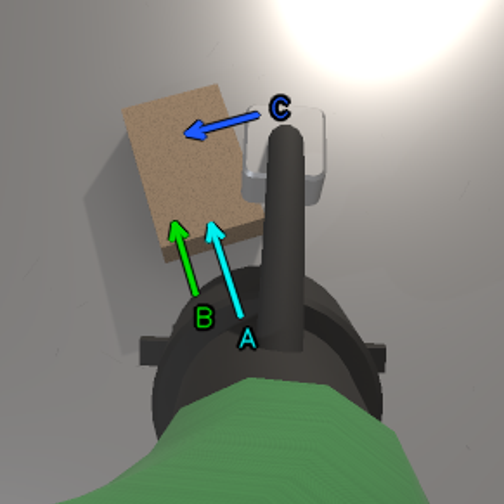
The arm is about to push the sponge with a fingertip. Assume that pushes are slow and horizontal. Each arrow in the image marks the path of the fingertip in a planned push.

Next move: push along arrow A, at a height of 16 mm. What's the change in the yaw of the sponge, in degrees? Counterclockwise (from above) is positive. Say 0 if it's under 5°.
0
